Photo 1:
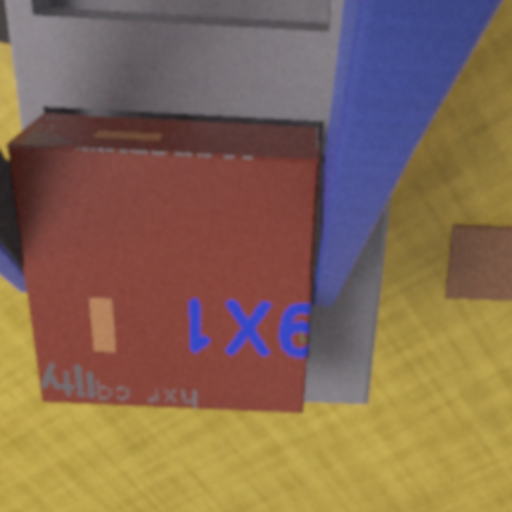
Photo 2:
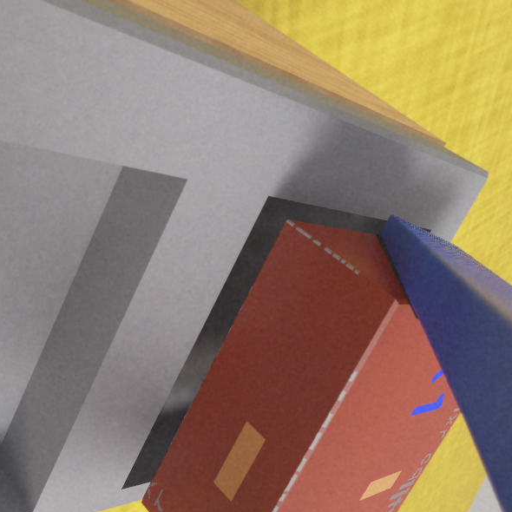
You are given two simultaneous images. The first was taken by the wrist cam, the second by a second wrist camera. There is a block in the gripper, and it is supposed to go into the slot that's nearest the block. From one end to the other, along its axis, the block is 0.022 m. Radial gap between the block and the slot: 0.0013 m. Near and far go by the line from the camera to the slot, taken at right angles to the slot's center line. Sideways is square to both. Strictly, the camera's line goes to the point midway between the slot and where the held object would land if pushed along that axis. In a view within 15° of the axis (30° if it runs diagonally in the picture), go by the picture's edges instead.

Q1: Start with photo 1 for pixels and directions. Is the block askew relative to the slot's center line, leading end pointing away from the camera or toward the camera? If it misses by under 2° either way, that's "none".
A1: none
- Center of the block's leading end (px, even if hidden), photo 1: (184, 246)
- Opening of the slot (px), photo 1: (187, 243)
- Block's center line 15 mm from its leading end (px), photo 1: (173, 277)
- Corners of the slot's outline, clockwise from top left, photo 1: (42, 106), (323, 121), (308, 358), (69, 347)
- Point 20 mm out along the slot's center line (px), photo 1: (173, 284)
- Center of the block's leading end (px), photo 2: (306, 358)
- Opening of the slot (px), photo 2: (294, 345)
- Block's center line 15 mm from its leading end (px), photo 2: (366, 410)
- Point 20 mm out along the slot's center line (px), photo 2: (373, 412)
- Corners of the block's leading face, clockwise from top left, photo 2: (285, 221), (437, 246), (319, 448), (143, 497)
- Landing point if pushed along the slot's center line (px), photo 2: (290, 345)
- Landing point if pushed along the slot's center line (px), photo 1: (187, 238)
